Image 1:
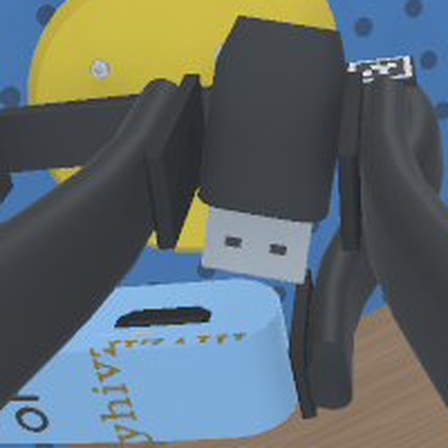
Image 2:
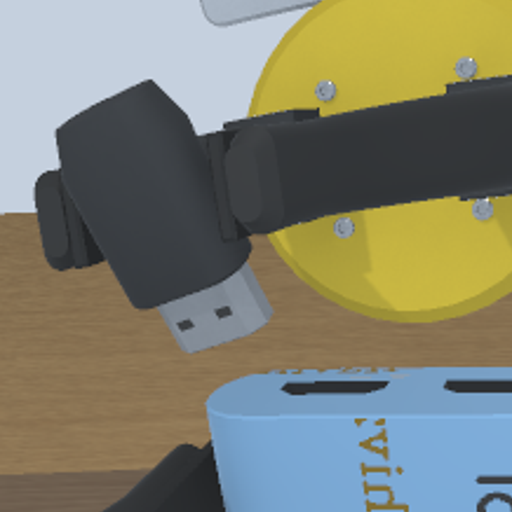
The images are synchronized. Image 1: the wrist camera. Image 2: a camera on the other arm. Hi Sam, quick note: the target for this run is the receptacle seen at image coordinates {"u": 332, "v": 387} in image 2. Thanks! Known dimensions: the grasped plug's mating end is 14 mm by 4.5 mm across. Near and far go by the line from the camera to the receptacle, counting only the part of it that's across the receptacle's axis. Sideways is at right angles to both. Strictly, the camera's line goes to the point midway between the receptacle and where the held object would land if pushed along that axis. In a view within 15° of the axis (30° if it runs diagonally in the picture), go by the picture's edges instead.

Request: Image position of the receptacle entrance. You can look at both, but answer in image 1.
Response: (163, 316)
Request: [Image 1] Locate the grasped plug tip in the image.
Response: (253, 271)
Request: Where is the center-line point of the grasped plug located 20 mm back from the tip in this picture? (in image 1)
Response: (273, 129)
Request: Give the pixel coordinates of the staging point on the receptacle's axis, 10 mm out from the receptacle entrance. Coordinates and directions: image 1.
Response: (148, 256)
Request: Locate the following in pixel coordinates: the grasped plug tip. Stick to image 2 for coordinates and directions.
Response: (225, 336)
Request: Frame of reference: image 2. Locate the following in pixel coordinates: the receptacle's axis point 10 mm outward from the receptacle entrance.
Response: (324, 312)
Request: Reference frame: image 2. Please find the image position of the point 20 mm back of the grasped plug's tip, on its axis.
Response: (153, 206)
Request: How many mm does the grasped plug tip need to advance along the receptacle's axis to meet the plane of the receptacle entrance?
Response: 6.9 mm
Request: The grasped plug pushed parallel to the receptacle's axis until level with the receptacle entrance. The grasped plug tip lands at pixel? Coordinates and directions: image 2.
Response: (232, 385)
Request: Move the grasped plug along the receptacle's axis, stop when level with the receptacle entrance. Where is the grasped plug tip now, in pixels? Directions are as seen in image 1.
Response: (262, 314)
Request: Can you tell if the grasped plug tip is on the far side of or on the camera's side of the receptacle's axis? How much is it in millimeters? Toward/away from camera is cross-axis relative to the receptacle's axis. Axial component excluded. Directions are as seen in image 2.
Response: 6.8 mm to the far side
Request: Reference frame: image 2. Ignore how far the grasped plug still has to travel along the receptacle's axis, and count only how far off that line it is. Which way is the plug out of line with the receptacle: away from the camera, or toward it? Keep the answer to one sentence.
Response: It is out of line away from the camera.
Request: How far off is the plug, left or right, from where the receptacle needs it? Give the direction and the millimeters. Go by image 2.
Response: 13.1 mm left
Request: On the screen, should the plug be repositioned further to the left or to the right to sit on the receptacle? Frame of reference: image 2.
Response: It should be repositioned further to the right.
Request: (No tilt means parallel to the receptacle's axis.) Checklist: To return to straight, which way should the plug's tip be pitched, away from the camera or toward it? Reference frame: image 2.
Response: The tip should be pitched 8° toward the camera.
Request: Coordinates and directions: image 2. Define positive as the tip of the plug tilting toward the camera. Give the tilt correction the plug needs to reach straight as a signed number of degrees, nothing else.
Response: 8
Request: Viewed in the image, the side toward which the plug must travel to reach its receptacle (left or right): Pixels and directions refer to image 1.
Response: Left
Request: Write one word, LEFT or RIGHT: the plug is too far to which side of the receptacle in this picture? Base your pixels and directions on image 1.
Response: RIGHT
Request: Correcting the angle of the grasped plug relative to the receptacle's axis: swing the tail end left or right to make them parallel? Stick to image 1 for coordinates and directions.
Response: left
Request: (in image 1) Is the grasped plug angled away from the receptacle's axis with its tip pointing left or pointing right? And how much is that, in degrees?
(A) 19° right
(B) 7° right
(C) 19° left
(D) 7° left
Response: C
